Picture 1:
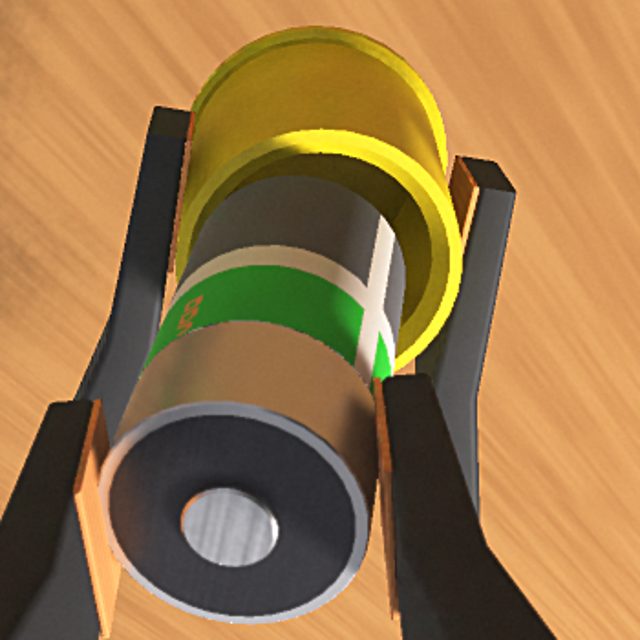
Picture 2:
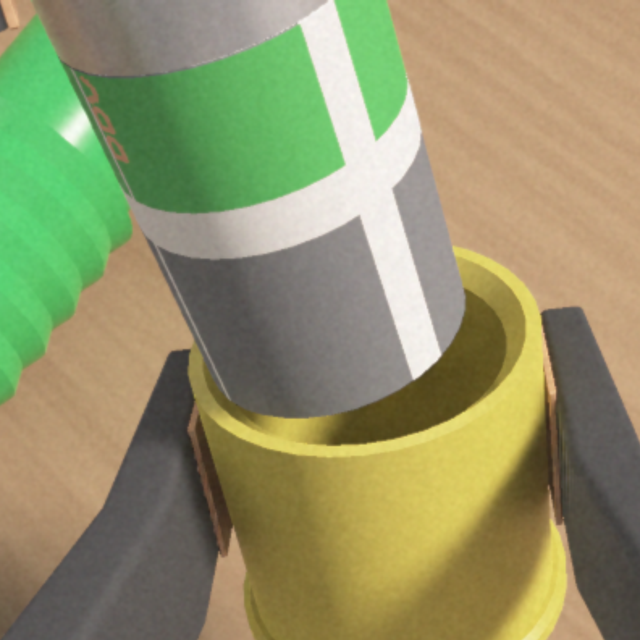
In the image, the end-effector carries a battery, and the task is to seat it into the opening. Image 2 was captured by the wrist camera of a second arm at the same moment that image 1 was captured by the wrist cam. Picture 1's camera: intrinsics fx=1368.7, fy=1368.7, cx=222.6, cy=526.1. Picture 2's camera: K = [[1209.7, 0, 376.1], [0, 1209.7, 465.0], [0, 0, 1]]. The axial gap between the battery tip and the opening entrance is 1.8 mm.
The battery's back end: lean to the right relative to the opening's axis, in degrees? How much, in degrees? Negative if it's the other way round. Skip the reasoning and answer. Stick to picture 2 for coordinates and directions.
-8
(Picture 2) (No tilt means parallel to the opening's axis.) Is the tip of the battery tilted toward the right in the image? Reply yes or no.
yes
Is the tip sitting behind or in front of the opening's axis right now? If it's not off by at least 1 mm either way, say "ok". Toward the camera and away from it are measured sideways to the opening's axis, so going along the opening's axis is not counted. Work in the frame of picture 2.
ok
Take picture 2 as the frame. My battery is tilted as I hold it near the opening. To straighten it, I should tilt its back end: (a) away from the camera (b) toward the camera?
a
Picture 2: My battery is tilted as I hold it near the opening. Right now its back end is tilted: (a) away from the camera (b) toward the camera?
b
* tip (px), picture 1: (298, 275)
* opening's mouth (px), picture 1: (318, 269)
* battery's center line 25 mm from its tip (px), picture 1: (268, 382)
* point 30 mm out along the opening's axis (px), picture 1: (324, 393)
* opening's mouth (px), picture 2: (362, 336)
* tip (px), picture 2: (335, 326)
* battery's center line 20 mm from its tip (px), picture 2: (271, 152)
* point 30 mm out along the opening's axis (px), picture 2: (312, 44)
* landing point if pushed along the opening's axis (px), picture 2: (338, 341)
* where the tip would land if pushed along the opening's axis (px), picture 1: (298, 268)
